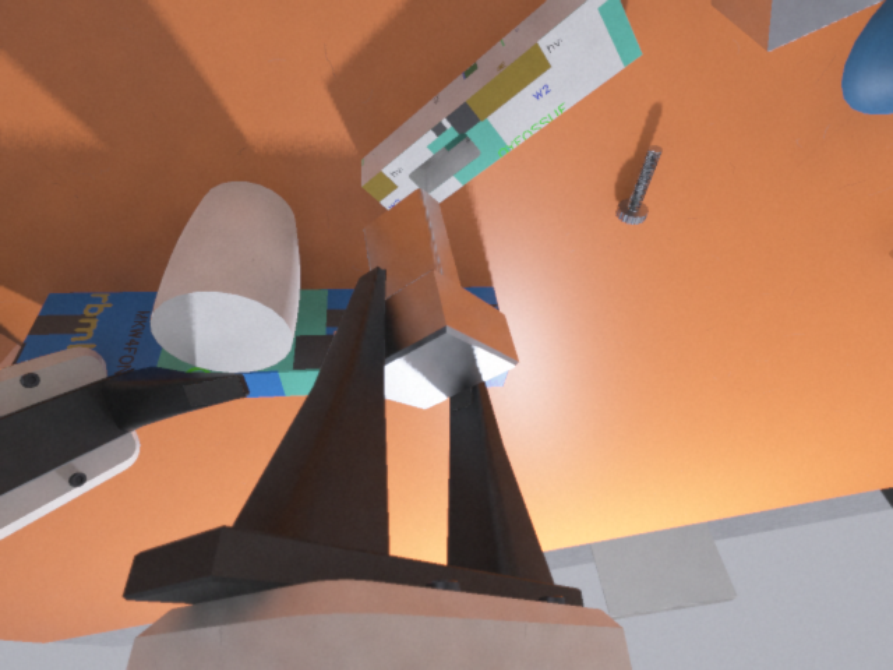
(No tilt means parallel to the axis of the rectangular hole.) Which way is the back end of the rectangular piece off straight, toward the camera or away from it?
Away from the camera, by 9°.
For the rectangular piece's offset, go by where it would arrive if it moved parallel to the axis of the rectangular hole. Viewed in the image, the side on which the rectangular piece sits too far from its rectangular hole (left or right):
Left
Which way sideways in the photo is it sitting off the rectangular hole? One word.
left
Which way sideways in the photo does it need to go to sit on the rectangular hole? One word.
right
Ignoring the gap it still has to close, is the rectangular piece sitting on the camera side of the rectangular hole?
No
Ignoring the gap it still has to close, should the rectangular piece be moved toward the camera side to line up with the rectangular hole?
Yes
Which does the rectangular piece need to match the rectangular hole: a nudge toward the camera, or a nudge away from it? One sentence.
It needs a nudge toward the camera.
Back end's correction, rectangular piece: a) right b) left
b
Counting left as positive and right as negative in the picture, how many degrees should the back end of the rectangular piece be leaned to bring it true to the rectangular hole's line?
5°
